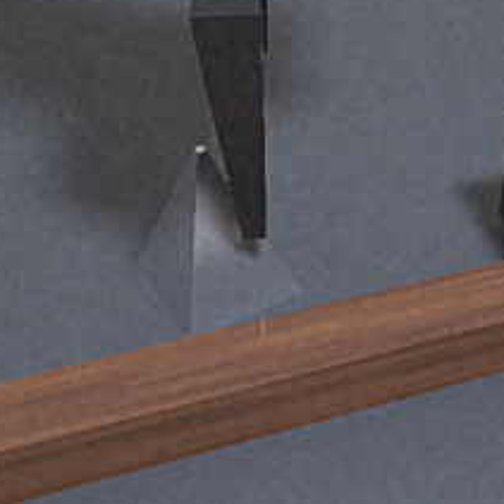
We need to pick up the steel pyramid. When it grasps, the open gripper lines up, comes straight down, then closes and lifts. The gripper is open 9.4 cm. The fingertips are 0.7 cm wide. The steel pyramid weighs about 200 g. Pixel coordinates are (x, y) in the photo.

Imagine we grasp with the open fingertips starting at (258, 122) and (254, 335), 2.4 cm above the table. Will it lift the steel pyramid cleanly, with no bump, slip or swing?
No.
